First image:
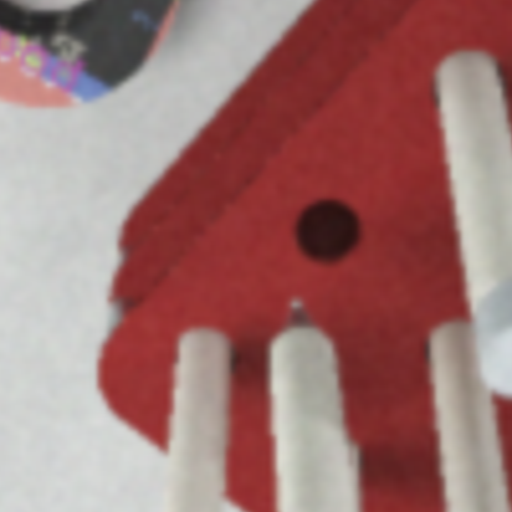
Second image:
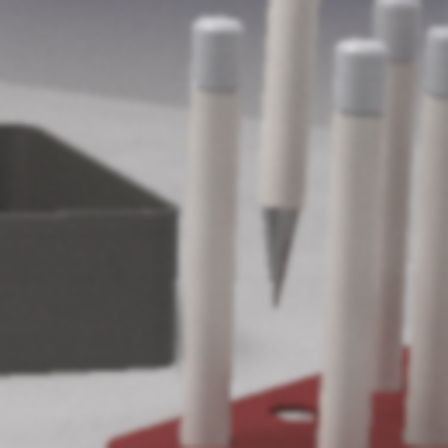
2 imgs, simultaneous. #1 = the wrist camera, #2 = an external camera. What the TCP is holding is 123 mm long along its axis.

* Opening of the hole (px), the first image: (328, 232)
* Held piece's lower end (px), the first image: (296, 302)
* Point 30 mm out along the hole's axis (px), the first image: (330, 328)
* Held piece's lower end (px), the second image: (274, 308)
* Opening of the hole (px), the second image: (295, 411)
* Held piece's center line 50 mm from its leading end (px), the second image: (291, 47)
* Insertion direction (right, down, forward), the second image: [-0.07, 0.94, 0.34]
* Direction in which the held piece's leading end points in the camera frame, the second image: [-0.09, 0.97, 0.23]
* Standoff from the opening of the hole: 20.8 mm
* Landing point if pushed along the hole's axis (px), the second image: (270, 412)
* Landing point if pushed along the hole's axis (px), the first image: (296, 237)
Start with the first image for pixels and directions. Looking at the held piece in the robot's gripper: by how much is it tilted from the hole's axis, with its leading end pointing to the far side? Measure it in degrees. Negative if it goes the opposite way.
6
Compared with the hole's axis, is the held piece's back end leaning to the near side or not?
Yes
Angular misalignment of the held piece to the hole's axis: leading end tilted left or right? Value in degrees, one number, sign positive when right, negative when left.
-3
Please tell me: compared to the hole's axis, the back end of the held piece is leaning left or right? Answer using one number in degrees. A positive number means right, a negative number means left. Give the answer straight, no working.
3
